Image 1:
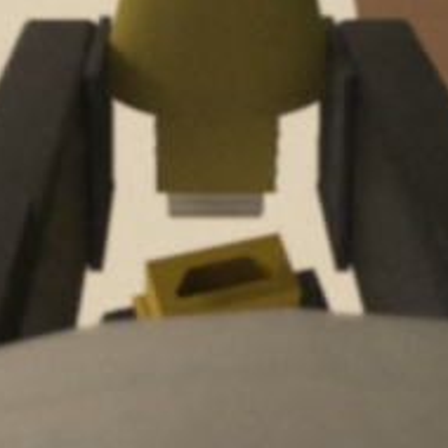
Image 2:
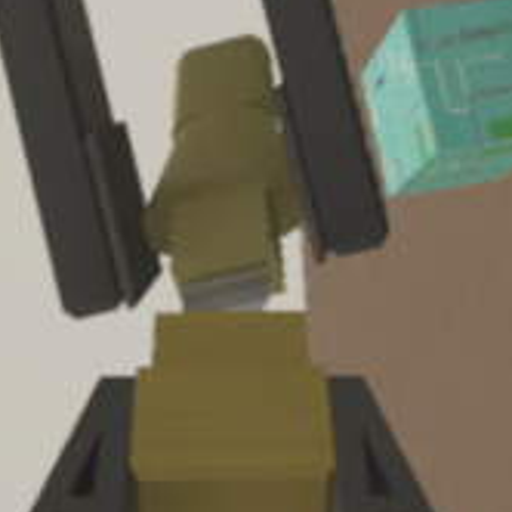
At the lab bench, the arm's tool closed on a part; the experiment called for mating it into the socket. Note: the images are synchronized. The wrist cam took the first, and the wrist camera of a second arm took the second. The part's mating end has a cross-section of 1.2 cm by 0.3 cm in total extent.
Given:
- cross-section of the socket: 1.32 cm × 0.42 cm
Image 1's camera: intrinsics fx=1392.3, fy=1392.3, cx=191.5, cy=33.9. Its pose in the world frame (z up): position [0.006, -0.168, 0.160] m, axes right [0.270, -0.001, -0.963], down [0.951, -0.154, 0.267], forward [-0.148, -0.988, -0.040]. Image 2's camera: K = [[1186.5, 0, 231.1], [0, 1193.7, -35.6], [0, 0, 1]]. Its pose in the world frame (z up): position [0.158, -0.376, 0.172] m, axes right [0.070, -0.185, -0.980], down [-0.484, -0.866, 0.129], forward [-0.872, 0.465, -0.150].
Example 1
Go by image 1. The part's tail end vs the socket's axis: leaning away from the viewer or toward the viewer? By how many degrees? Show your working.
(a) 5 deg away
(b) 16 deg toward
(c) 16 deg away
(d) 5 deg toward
If it were straight, the part would be seen about 36° from end-on
It's seen about 41° from end-on
Its tail end leans 41 - 36 = 5° away from the viewer, so its tip points toward the viewer
Final answer: a

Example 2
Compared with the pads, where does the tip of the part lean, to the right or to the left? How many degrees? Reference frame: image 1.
0 deg

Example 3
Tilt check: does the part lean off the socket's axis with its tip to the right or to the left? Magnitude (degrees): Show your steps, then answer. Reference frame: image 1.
Tip at (215, 209)
30 mm back along its center line: (218, 29)
If it were straight, that would be at (224, 45)
The difference has a component of 8.0 px to the left
At about 9.08 px/mm, that's 8.0 / 9.08 = 0.9 mm
Its tail end leans asin(0.9 / 30) = 2° that way, so its tip points to the right
Final answer: right, 2 deg

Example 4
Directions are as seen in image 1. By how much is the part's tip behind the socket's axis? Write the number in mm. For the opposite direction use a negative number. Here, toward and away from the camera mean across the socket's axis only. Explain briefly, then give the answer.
Image 1: tip at (215, 209), socket at (222, 274)
Image 2: tip at (228, 317), socket at (229, 338)
Let g be the gap along the axis, d the offset away from image 1's camera, and s the offset to the right in image 1
s ≈ -1.5 mm
In image 1 it looks 8.0 mm out along the axis: 0.56 g + 0.83 d + 0.01 s = 8.0
In image 2 it looks 2.5 mm out along the axis: 0.71 g - 0.66 d + 0.22 s = 2.5
Solving: g = 8.0 mm, d = 4.3 mm
Final answer: +4.3

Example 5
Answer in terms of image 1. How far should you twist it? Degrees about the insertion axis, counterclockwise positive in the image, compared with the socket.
+16

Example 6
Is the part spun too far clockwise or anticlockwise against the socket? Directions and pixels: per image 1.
clockwise
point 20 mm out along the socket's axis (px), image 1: (229, 178)
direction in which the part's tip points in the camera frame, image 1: [0.00, 0.75, 0.66]
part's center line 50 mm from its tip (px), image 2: (224, 119)
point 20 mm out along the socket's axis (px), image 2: (227, 228)
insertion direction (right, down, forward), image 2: [0.02, 0.47, -0.88]
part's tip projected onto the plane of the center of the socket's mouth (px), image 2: (229, 365)
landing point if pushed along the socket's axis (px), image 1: (212, 246)
